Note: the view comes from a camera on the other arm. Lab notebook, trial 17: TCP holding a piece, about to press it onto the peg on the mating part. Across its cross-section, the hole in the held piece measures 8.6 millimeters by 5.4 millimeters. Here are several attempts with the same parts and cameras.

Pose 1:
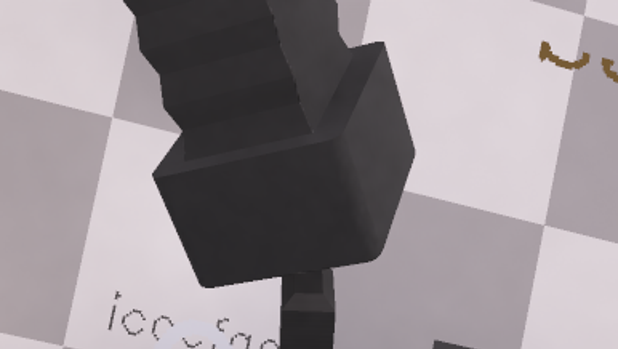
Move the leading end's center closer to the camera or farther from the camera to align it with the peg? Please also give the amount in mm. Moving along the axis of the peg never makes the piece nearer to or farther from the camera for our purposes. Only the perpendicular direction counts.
0.0 mm
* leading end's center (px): (312, 218)

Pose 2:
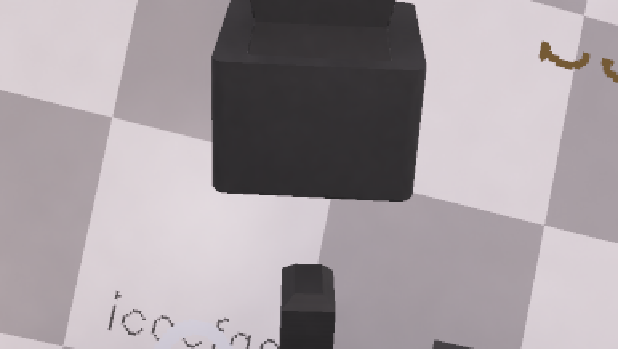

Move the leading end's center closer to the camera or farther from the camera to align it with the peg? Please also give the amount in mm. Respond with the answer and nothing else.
3.3 mm closer

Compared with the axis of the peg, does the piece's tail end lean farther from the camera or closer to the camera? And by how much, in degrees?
0°
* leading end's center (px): (314, 152)

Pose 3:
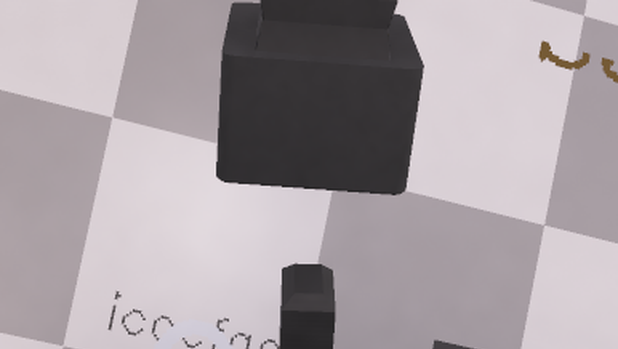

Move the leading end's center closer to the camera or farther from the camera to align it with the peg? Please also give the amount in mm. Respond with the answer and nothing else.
8.0 mm closer

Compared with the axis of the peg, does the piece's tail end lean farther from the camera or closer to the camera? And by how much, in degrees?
3° farther
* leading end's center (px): (309, 151)

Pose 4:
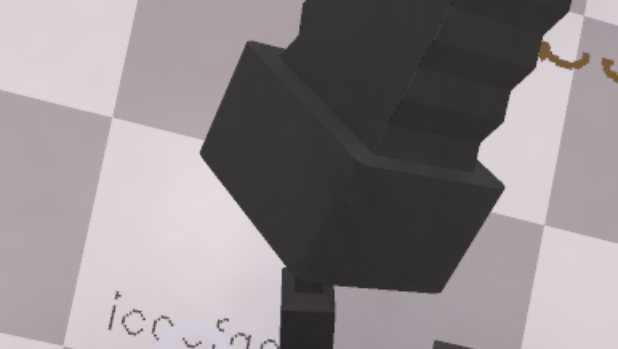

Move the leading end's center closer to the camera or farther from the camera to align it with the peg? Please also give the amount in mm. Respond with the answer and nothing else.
1.5 mm farther
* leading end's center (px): (318, 223)

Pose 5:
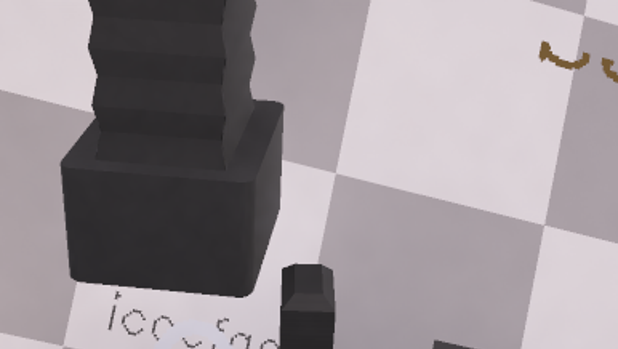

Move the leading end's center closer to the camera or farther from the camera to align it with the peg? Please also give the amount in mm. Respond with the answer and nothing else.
4.7 mm closer

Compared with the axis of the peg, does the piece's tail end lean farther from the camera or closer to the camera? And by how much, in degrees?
0°
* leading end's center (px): (181, 241)

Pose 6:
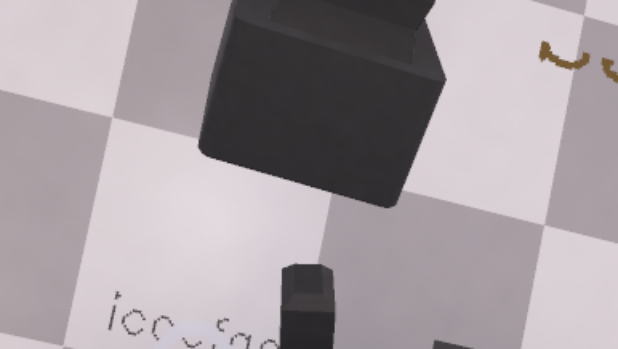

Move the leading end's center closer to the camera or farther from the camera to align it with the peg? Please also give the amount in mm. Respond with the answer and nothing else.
0.8 mm closer
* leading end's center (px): (297, 137)

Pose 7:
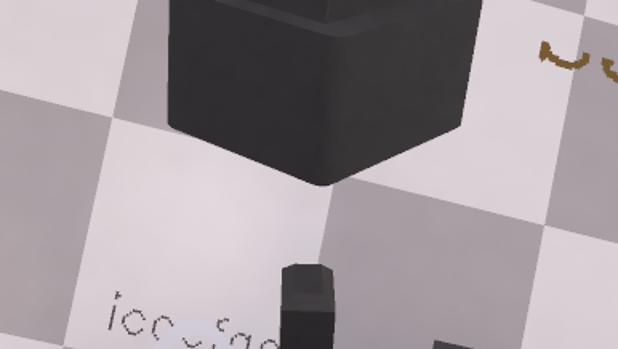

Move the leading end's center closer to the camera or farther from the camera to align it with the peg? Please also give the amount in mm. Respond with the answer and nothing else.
2.9 mm farther

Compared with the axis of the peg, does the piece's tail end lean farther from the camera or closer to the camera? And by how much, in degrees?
0°
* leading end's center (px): (317, 126)

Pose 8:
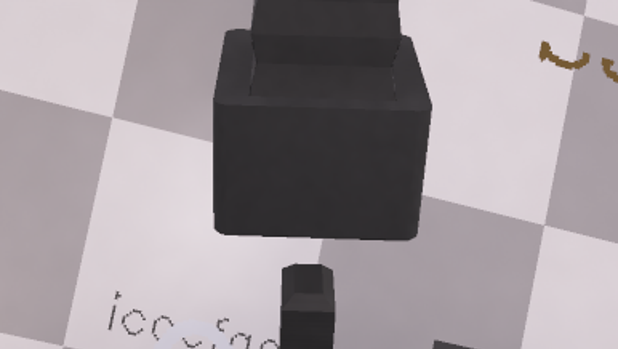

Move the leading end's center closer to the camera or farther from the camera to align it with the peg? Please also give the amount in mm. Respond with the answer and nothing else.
0.0 mm

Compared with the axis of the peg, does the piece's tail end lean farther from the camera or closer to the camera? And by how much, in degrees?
0°
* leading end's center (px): (313, 189)
